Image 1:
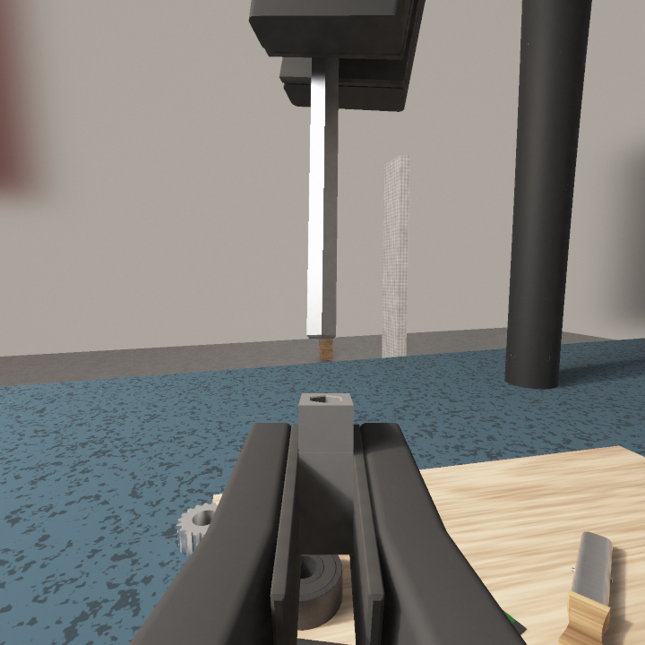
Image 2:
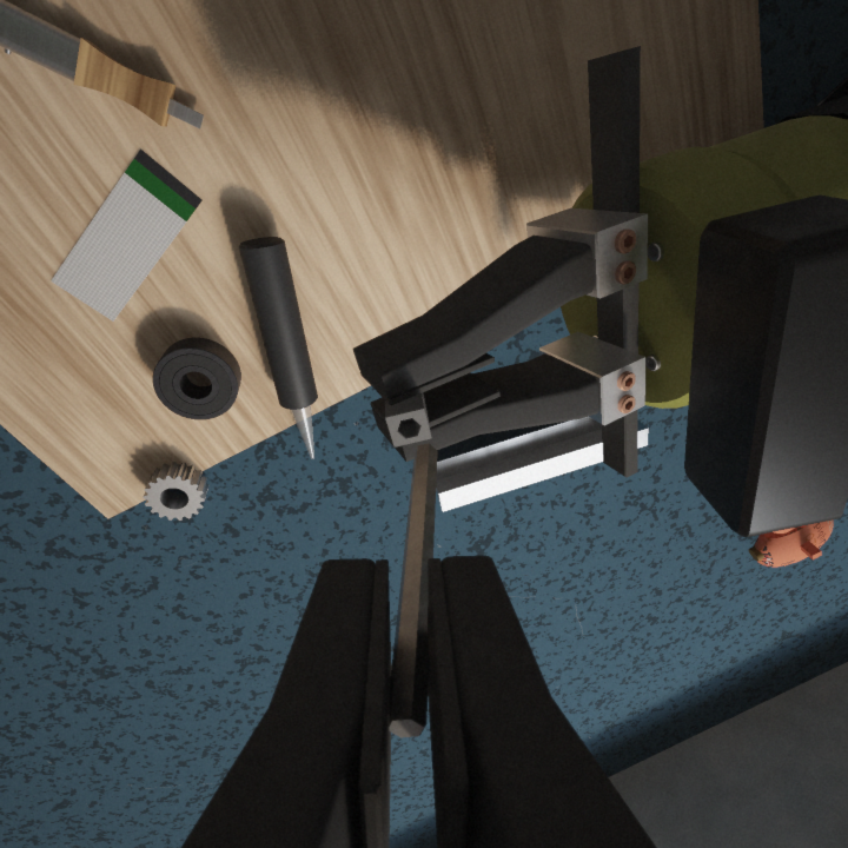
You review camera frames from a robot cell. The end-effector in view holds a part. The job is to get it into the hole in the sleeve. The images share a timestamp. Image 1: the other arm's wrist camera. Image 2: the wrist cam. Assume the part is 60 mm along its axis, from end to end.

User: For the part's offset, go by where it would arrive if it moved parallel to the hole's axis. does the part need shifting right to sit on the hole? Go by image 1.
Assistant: yes
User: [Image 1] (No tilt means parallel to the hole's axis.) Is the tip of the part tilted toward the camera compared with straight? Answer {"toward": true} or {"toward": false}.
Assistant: {"toward": true}
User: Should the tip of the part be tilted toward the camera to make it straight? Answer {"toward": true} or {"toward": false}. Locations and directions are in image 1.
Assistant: {"toward": false}
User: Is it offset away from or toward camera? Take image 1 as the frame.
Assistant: Toward
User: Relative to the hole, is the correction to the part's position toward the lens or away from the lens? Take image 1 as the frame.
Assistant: Away from the lens
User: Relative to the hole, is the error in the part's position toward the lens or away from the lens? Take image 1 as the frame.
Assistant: Toward the lens
